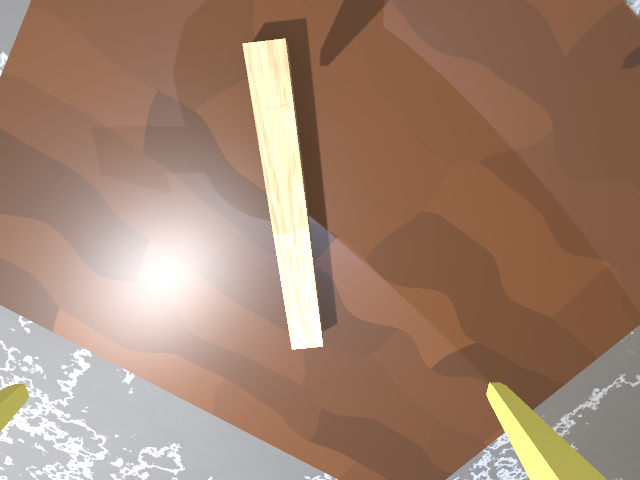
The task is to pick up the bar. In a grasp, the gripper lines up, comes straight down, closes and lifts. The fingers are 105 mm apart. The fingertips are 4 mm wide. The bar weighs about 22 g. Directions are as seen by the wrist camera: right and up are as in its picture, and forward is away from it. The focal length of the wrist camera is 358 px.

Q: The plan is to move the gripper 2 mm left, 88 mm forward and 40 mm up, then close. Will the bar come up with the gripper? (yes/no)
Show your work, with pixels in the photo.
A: Open fingertips: (176, 226) and (398, 227)
Their height above the table: 18 mm
Way in: clear.
Between the pads: nothing. They close 4 mm short of it.
Answer: no

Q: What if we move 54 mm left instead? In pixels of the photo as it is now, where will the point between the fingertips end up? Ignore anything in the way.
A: (25, 389)

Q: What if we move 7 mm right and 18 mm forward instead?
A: (297, 362)
